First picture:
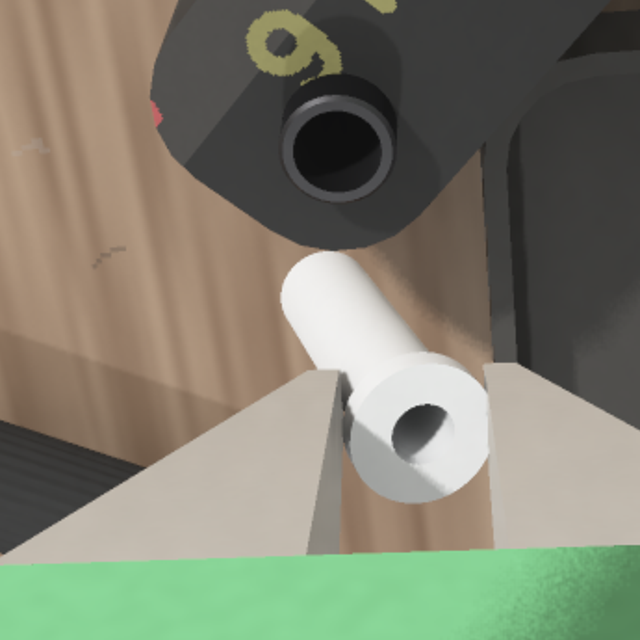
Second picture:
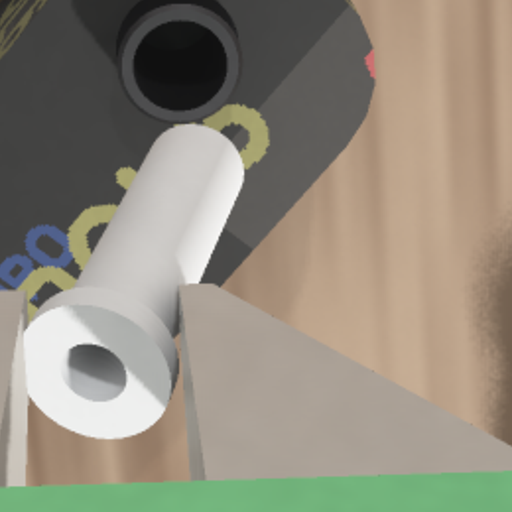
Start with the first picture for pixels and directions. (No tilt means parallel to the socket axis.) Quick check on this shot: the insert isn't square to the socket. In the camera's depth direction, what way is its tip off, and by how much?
Away from the camera, 10°

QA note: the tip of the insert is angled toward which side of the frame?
Left

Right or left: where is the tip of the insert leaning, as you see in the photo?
left
